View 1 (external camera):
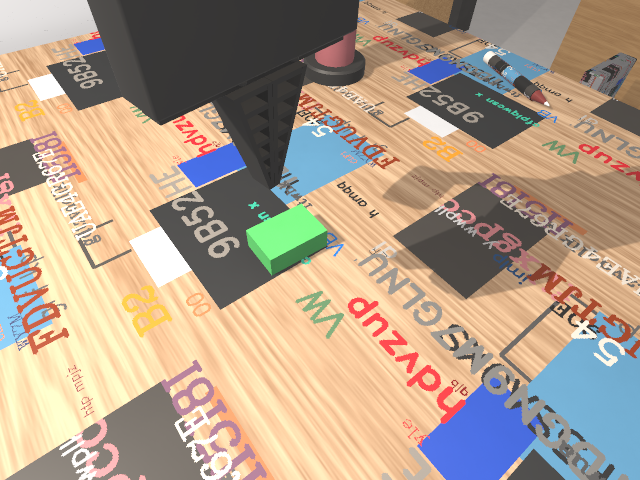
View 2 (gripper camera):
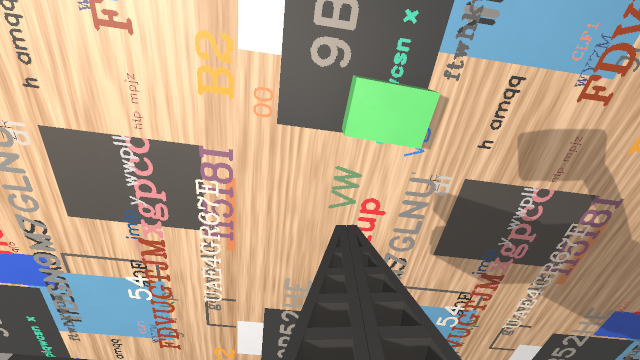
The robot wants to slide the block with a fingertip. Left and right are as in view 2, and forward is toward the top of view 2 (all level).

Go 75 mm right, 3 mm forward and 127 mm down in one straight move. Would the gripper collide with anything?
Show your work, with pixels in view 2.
Path of the gripper's tip: (345, 240) to (419, 141)
Height above the table: 125 mm to -2 mm
After 121 mm, a finger hits the block at (413, 147).
Answer: Yes
